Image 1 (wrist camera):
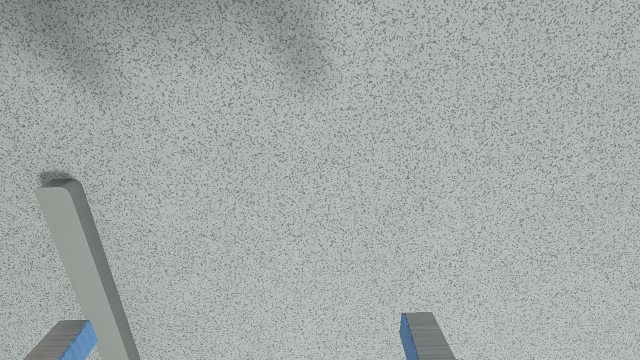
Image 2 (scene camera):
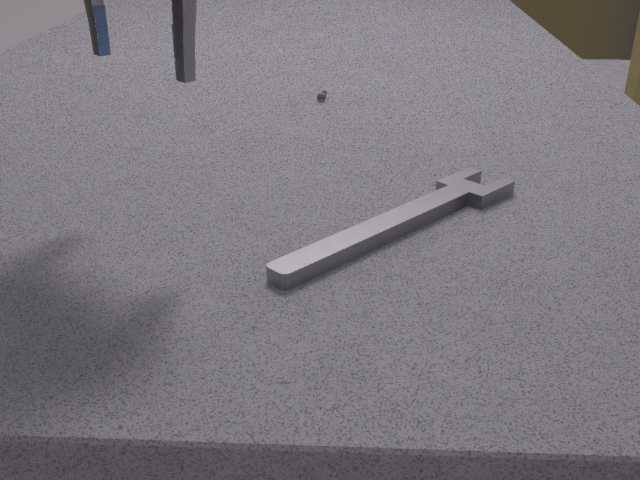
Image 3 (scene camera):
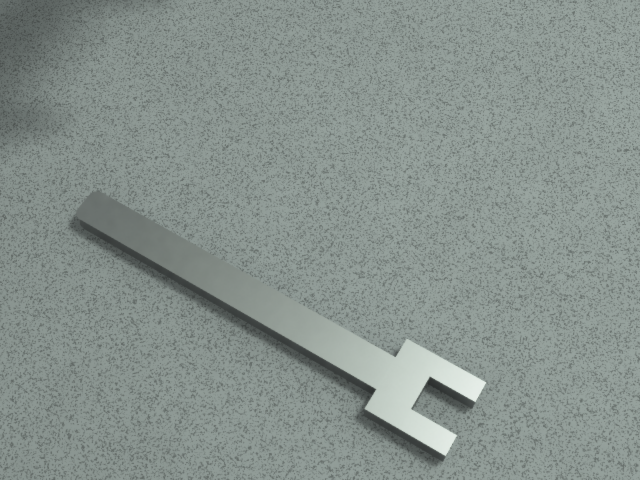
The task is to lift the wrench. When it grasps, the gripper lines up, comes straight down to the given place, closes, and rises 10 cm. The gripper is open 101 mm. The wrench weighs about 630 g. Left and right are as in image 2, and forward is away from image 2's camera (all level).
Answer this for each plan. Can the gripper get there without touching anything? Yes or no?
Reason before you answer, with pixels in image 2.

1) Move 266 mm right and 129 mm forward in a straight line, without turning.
Path of the gripper's tip: (141, 66) to (474, 34)
Height above the table: 126 mm to 126 mm
Nothing is in the way.
Answer: Yes
